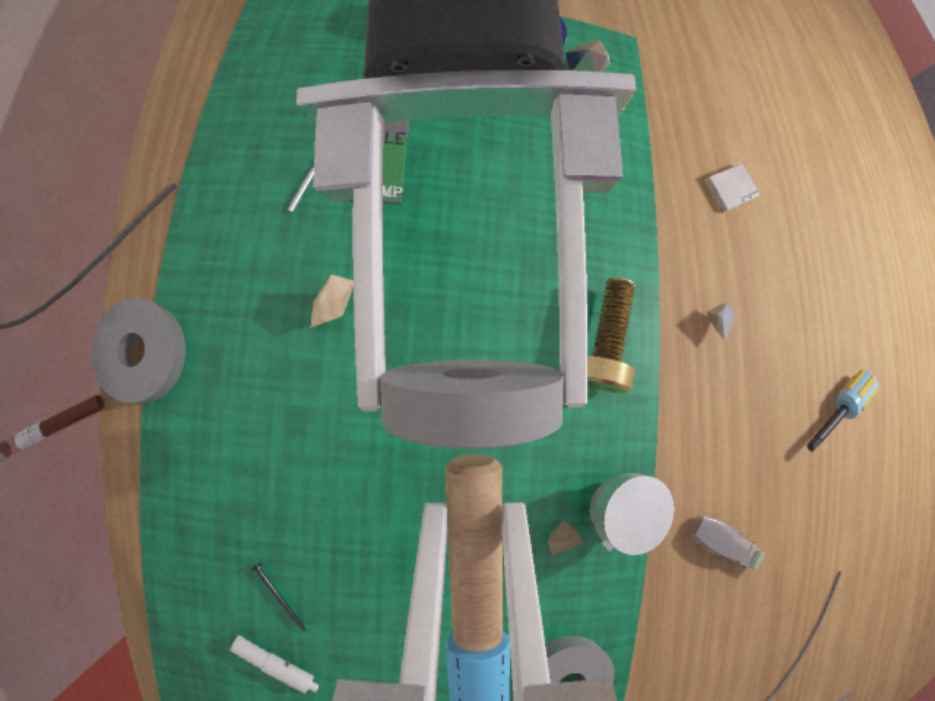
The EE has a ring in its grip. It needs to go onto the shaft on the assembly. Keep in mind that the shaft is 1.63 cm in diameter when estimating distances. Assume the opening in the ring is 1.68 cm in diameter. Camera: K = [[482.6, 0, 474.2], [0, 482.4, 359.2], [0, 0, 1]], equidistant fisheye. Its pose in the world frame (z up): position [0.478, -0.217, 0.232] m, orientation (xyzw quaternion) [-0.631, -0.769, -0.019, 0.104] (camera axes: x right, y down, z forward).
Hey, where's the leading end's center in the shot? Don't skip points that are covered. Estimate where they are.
(472, 419)
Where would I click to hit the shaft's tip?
(473, 460)
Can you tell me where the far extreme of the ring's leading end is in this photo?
(471, 399)
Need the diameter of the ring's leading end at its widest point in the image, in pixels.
179 px
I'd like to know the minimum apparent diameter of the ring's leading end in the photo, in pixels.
49 px
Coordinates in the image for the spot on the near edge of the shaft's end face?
(473, 466)
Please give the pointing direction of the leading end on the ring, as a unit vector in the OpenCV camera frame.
[0.01, 0.99, 0.15]
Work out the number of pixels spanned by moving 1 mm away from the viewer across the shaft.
1.0
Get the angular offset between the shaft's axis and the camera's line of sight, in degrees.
73 degrees
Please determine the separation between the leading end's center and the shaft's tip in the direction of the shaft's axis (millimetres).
11.6 mm
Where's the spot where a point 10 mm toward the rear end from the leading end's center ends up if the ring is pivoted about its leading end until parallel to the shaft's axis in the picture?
(471, 385)
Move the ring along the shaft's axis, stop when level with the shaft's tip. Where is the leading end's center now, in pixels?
(473, 458)
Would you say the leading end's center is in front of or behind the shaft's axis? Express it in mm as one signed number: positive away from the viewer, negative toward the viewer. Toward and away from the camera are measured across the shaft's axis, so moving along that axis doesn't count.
2.0
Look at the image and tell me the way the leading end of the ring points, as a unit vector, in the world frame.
[0.94, 0.23, -0.24]
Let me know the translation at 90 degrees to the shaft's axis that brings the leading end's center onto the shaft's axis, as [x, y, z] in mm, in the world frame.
[0.4, -0.3, 1.9]
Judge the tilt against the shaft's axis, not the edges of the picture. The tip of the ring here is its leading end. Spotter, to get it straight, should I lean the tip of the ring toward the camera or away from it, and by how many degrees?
Toward the camera, 3°
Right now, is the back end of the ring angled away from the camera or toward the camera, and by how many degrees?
Toward the camera, 3 degrees
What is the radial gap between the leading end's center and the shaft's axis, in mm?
2.0 mm
